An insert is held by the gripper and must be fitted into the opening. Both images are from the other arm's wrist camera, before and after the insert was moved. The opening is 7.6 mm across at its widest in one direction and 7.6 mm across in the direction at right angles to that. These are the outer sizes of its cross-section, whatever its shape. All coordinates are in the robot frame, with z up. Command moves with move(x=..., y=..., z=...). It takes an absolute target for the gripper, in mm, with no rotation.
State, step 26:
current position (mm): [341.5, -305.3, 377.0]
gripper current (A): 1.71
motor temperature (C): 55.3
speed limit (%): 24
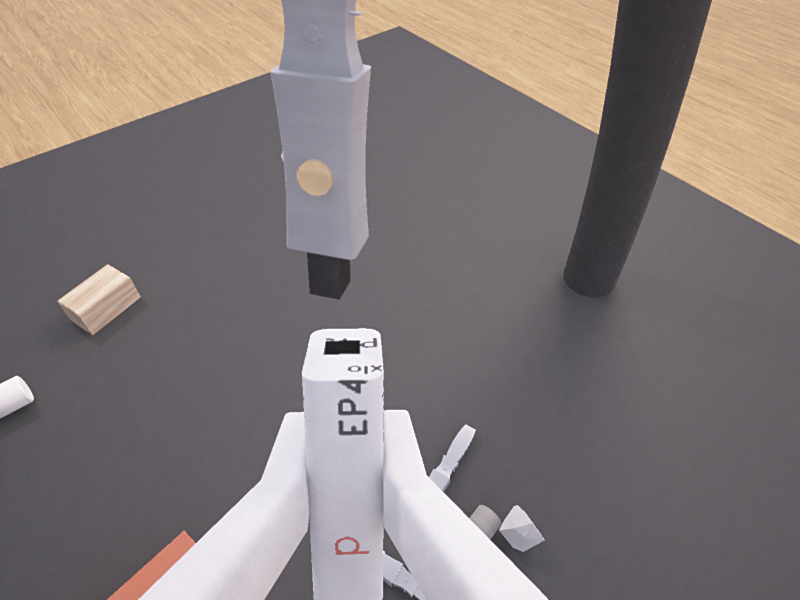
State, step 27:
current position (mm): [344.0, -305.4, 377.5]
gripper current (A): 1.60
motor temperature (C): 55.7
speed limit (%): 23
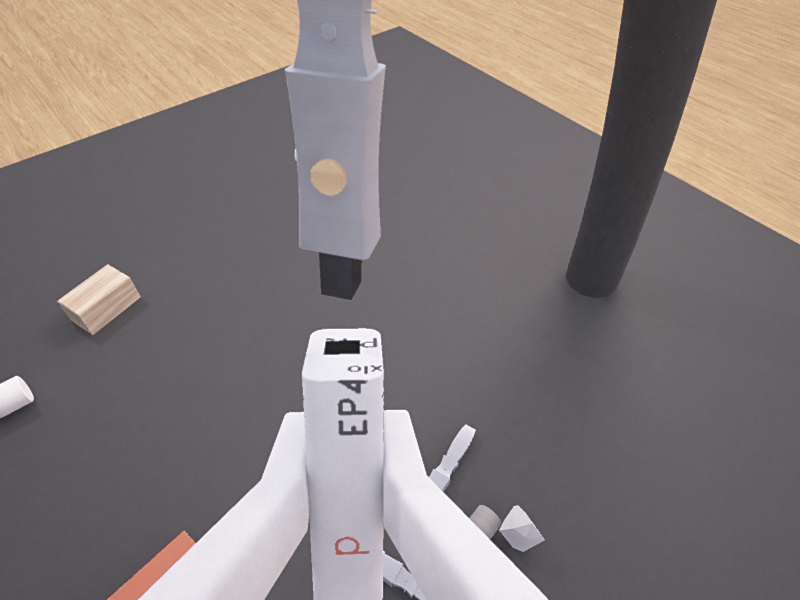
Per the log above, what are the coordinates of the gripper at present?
[344.0, -305.4, 377.5]
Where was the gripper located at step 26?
[341.5, -305.3, 377.0]
